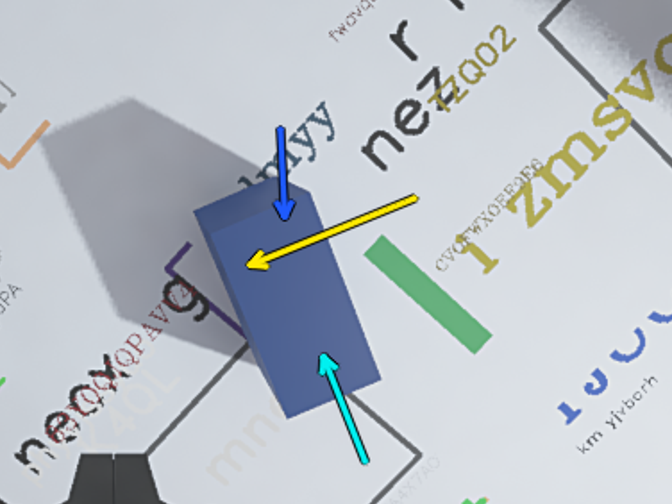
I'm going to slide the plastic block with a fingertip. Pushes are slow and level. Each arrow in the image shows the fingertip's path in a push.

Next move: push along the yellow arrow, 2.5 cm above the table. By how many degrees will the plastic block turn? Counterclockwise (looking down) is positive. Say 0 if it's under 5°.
48
